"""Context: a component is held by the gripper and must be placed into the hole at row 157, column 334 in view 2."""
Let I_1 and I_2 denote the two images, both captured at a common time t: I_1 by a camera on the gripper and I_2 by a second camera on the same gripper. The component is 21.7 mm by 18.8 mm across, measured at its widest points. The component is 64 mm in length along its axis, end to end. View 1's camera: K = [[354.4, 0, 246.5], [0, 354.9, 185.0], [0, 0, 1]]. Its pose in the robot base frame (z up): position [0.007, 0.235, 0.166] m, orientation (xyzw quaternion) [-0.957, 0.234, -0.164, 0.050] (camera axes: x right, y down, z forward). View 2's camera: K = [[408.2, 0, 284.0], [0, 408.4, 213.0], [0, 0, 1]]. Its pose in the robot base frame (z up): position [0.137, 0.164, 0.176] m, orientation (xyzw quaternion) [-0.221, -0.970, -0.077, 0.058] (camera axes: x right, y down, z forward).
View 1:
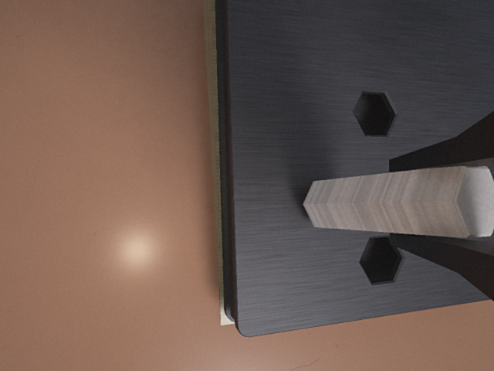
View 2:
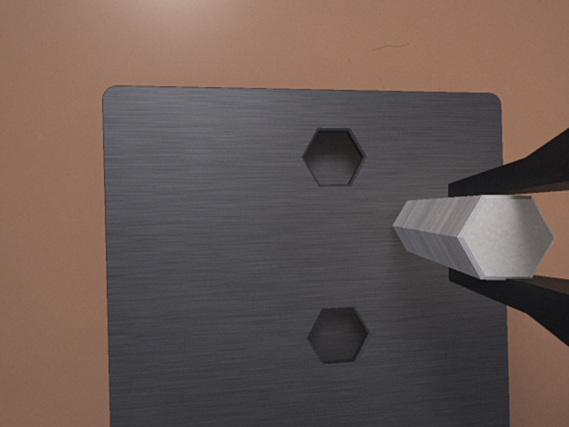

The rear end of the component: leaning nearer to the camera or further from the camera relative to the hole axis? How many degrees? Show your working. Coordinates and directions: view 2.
If it were straight, the component would be seen about 27° from end-on
It's seen about 17° from end-on
Its rear end leans 27 - 17 = 10° nearer to the camera, so its tip points further from the camera
Answer: 10 degrees nearer
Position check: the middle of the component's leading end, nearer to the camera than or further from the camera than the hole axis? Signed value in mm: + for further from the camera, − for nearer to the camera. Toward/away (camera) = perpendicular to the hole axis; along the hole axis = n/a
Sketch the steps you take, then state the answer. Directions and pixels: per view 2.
View 2: tip at (420, 225), hole at (334, 157)
View 1: tip at (322, 204), hole at (382, 259)
Let g be the gap along the axis, d the offset away from view 2's camera, and s the offset downward in view 2
s ≈ 30.6 mm
In view 2 it looks 16.5 mm out along the axis: 0.3 g + 0.9 d - 0.32 s = 16.5
In view 1 it looks -26.8 mm out along the axis: 0.63 g - 0.71 d - 0.31 s = -26.8
Solving: g = 4.0 mm, d = 27.9 mm
Answer: 27.9
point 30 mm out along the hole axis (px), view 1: (435, 272)
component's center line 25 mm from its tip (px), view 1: (368, 203)
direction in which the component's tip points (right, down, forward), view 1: [-0.46, 0.06, 0.89]
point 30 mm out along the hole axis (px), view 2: (361, 143)
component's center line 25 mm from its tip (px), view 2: (445, 229)
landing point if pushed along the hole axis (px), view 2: (416, 225)
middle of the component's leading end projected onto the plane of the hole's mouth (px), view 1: (318, 204)
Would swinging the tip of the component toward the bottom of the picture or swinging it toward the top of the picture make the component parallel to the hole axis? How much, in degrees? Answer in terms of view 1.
3 degrees up
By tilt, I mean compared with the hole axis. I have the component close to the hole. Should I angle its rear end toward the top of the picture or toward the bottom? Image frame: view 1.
Bottom
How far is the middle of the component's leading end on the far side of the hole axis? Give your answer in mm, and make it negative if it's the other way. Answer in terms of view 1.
-36.0
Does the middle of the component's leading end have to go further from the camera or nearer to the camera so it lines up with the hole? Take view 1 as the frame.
further
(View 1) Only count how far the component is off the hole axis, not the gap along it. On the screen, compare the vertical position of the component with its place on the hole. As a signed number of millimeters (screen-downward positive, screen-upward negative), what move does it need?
+20.2 mm
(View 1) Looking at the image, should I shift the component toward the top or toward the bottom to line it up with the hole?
Shift it toward the bottom of the image.
